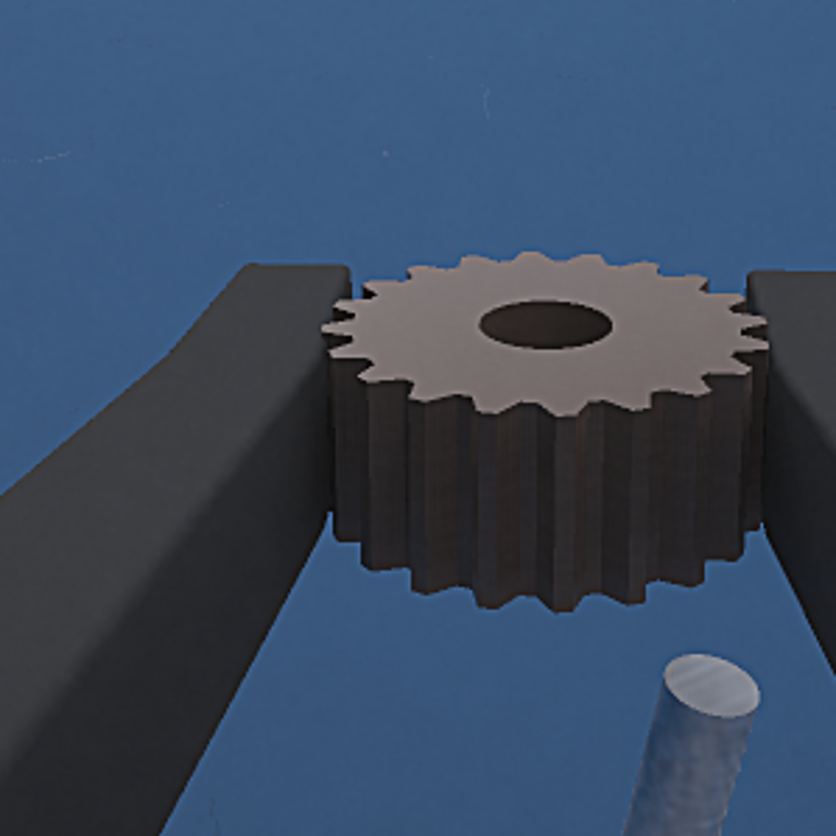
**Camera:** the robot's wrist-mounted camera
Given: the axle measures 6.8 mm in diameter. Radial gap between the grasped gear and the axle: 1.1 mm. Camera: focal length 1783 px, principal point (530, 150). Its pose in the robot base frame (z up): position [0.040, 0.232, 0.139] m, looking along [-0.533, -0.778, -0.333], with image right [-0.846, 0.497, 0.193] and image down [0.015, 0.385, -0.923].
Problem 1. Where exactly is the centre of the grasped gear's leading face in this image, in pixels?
(543, 500)

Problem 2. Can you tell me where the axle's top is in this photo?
(711, 684)

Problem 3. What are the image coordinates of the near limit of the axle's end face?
(707, 713)

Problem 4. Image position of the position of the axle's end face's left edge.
(664, 671)

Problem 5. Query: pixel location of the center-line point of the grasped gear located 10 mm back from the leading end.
(545, 368)

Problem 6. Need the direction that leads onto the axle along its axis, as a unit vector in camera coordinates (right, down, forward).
[-0.19, 0.92, 0.33]

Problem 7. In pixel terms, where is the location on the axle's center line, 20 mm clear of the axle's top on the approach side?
(780, 438)

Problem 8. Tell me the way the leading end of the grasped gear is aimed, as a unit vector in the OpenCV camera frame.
[-0.01, 0.96, 0.27]

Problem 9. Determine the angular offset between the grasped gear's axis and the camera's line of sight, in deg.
63°

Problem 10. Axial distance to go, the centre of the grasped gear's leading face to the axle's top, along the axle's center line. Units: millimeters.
10.0 mm

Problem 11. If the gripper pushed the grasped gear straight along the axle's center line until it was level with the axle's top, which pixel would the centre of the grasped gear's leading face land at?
(516, 619)

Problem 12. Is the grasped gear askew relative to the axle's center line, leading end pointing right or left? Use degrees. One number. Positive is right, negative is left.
11

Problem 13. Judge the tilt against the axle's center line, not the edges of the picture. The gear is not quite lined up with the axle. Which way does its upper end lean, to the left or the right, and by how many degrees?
To the left, 11°

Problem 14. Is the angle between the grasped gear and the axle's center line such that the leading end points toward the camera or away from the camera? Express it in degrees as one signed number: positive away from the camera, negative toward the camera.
-2

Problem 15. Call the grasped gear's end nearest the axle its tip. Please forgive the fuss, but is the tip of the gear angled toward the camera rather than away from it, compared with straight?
Yes

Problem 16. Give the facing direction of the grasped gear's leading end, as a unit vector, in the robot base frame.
[-0.12, 0.16, -0.98]

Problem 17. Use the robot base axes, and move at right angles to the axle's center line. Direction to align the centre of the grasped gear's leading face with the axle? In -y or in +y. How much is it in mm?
+y, 10.4 mm

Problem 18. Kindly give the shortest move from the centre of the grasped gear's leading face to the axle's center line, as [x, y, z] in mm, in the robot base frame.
[-10.1, 10.4, 0.0]

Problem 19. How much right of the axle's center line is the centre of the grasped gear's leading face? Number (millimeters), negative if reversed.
-14.5

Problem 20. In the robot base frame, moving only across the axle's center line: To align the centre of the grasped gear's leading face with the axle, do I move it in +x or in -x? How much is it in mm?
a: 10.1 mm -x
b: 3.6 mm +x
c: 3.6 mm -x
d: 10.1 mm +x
a
